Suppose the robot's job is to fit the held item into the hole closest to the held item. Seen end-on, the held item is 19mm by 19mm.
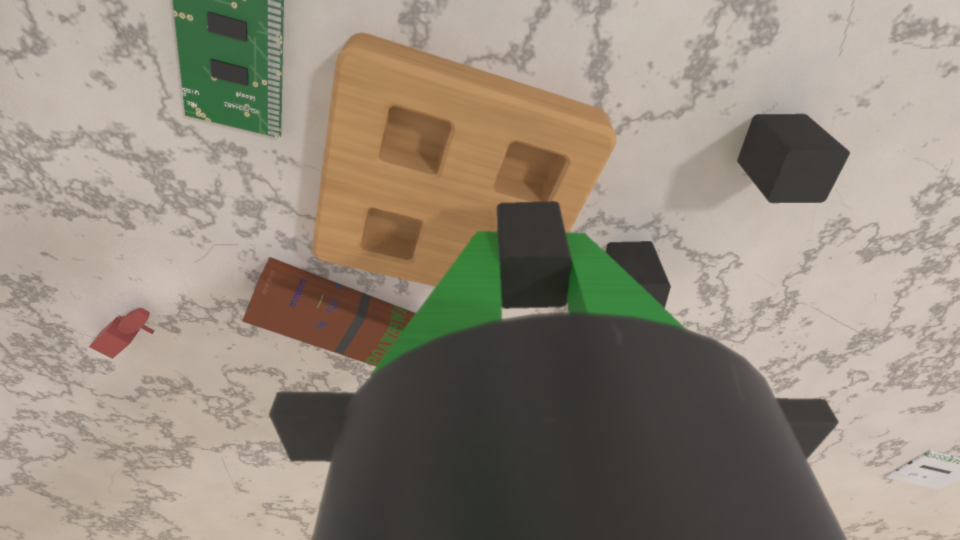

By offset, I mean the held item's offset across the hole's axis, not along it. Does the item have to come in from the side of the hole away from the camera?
Yes

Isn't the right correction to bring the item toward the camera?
Yes

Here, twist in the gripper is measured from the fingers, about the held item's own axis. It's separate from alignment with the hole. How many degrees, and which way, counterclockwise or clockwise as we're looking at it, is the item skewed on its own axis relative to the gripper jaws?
3 degrees counterclockwise

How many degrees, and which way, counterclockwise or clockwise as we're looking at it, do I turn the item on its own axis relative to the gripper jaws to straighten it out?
3 degrees clockwise

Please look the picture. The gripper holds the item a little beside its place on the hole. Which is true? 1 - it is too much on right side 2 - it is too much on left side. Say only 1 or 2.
2

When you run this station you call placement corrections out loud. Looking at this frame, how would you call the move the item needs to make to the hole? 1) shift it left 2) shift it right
2

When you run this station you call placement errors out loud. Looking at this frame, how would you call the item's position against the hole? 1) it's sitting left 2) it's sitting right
1

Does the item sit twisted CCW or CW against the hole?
It sits twisted 19° CCW.

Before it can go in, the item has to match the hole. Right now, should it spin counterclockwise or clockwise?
clockwise
